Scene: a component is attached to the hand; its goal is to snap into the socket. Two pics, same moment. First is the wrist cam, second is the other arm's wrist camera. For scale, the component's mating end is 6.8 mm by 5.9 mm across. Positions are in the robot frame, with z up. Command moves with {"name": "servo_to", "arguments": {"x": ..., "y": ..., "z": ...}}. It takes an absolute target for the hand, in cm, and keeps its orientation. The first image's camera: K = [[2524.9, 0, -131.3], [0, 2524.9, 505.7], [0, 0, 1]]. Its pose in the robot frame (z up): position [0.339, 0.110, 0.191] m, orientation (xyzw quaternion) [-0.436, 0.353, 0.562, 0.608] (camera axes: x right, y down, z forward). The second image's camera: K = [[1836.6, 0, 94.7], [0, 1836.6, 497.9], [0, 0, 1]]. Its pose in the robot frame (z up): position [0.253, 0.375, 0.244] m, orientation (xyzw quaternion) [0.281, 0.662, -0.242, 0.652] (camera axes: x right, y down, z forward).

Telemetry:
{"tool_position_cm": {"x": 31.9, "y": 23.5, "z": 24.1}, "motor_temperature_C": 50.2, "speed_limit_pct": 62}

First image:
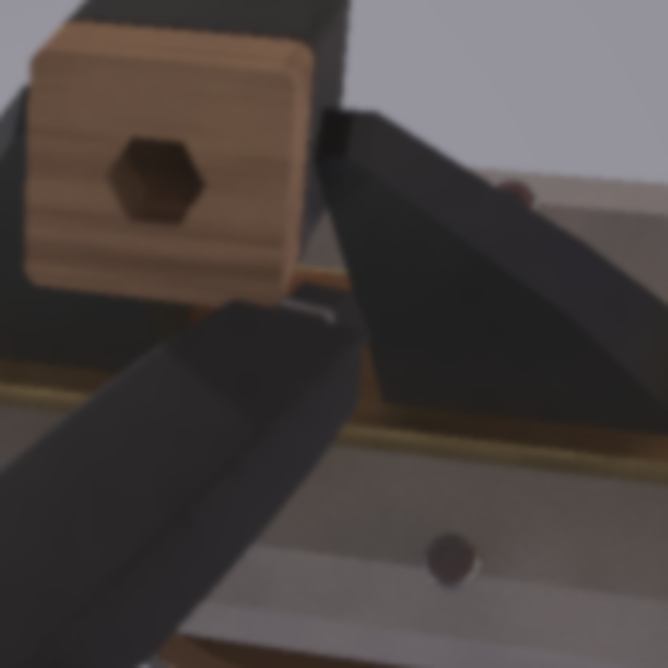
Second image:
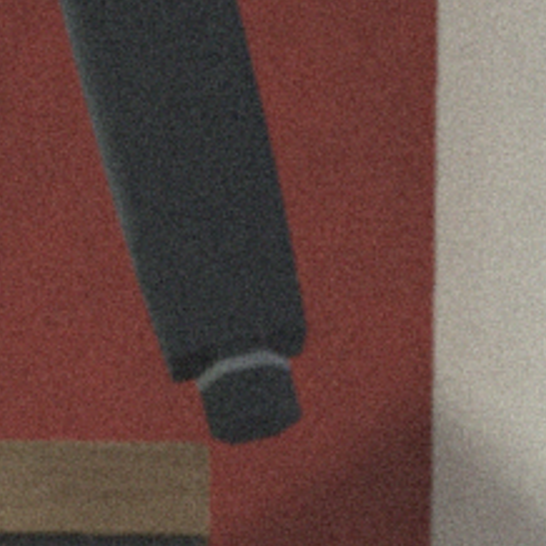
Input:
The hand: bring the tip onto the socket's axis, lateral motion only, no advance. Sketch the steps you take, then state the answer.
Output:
Now at {"x": 31.9, "y": 23.5, "z": 24.1}
Move by {"x": 0.8, "y": -0.5, "z": 1.2}
x: 31.9 + 0.8 = 32.7
y: 23.5 - 0.5 = 23.0
z: 24.1 + 1.2 = 25.3
Answer: {"name": "servo_to", "arguments": {"x": 32.7, "y": 23.0, "z": 25.3}}
